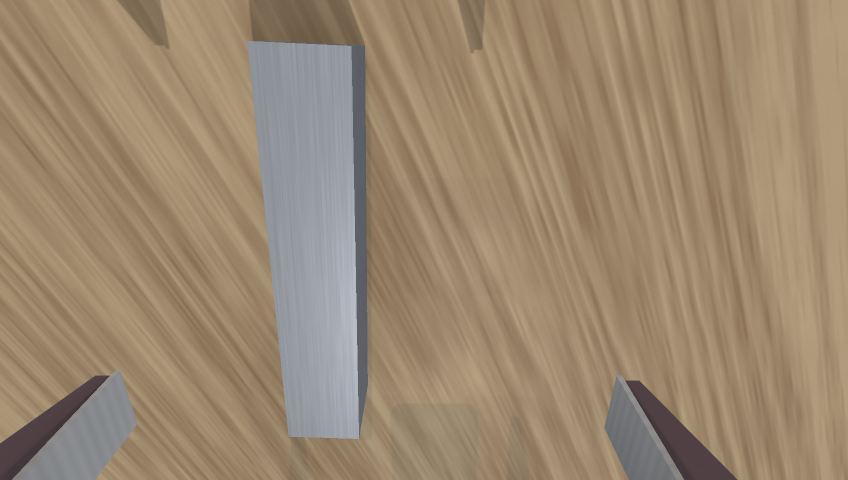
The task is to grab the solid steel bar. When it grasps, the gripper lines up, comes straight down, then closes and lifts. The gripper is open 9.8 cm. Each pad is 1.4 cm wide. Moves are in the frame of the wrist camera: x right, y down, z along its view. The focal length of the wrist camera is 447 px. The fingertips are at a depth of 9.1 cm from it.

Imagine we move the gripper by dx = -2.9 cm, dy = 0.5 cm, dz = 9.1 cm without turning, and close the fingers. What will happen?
It swings in the fingers, since they grip too far from its center of mass.

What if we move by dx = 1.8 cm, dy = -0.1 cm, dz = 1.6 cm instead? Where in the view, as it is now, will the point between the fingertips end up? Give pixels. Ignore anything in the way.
[451, 372]

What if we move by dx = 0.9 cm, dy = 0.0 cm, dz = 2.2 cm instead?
[417, 369]

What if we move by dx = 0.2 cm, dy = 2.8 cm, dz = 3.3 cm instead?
[390, 458]

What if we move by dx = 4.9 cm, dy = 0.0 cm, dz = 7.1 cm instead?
[528, 329]

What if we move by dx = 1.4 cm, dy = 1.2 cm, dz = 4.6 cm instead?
[435, 383]

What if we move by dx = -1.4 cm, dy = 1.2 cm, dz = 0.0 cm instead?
[302, 456]

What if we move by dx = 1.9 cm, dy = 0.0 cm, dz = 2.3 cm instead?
[456, 367]
